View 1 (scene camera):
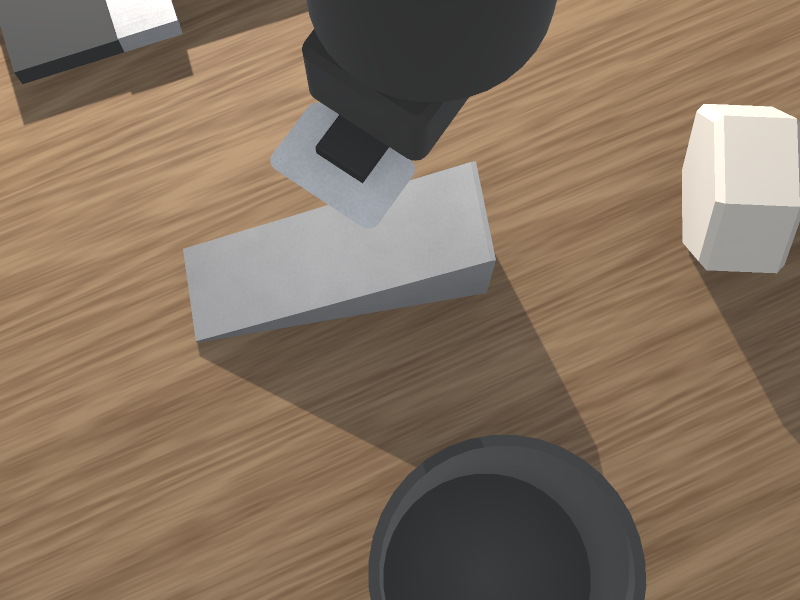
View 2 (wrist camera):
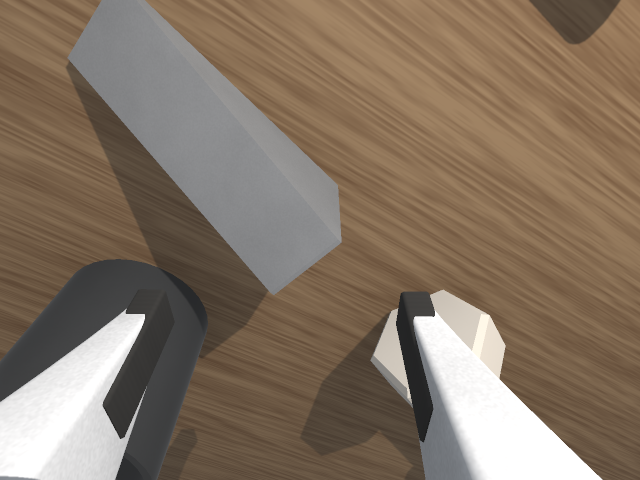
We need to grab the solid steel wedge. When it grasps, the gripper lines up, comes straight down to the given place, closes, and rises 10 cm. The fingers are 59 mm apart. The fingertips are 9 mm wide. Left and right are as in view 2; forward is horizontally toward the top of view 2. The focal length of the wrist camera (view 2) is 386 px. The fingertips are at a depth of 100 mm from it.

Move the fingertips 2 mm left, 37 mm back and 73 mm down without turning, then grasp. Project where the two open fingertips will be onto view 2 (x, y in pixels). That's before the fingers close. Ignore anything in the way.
(235, 255) and (361, 256)

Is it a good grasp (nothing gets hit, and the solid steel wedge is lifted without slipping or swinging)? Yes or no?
No

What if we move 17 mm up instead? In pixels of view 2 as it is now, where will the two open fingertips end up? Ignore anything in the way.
(146, 358) and (409, 360)

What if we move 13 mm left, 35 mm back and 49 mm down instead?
(196, 284) and (337, 285)

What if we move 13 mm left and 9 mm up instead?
(105, 332) and (349, 335)

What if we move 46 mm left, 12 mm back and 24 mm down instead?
(64, 280) and (243, 282)

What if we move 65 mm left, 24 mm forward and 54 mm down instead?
(19, 144) and (190, 145)

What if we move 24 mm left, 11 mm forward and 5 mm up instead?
(52, 288) and (304, 290)
